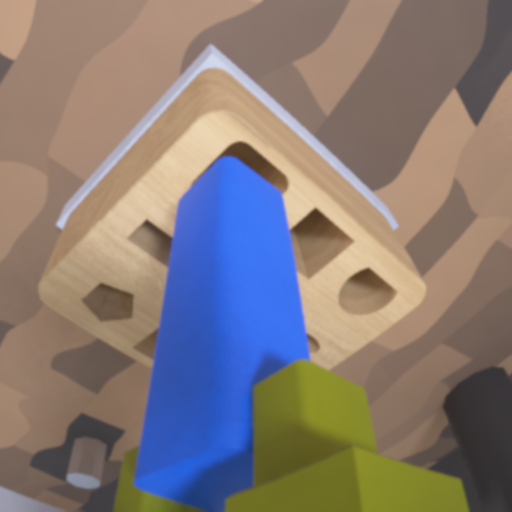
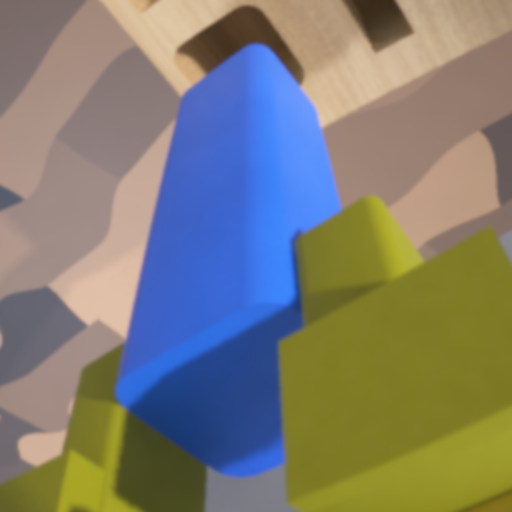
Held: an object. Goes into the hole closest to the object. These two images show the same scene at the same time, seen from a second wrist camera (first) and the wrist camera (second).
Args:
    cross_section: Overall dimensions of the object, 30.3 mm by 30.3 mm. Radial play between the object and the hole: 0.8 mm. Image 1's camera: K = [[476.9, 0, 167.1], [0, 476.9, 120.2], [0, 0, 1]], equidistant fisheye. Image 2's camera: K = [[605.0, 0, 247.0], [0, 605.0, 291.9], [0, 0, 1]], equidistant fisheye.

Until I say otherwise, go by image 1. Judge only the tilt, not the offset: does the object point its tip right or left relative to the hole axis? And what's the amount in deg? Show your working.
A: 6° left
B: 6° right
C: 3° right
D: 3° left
Tip at (230, 202)
50 mm back along its center line: (231, 303)
If it were straight, that would be at (240, 296)
The difference has a component of 10.1 px left
At about 3.65 px/mm, that's 10.1 / 3.65 = 2.8 mm
Its tail end leans asin(2.8 / 50) = 3° that way, so its tip points right
Answer: C

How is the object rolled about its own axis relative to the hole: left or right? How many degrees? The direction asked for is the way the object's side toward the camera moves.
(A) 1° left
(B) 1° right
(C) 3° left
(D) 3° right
C

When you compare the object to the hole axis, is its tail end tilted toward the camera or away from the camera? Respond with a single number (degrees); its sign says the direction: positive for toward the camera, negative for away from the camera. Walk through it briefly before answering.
If it were straight, the object would be seen about 31° from end-on
It's seen about 34° from end-on
Its tail end leans 34 - 31 = 3° away from the camera, so its tip points toward the camera
Answer: -3

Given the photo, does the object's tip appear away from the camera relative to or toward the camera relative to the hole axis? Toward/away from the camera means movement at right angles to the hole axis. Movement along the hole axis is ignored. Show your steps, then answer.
Image 1: tip at (230, 202), hole at (239, 186)
Image 2: tip at (249, 108), hole at (239, 66)
Let g be the gap along the axis, d the offset away from image 1's camera, and s the offset to the right in image 1
s ≈ -4.4 mm
In image 1 it looks 5.2 mm out along the axis: 0.49 g + 0.87 d + 0.02 s = 5.2
In image 2 it looks 11.3 mm out along the axis: 0.37 g - 0.92 d + 0.1 s = 11.3
Solving: g = 19.5 mm, d = -4.9 mm
Answer: Toward

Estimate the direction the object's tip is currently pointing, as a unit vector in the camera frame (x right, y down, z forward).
[0.10, -0.41, 0.90]

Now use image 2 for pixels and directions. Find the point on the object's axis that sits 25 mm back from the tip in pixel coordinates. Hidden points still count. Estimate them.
(249, 147)

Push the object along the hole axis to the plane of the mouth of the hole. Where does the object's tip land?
(252, 82)

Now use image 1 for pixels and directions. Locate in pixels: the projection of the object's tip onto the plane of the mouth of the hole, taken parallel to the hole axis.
(227, 177)

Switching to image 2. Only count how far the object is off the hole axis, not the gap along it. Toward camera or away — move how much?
4.6 mm toward the camera.
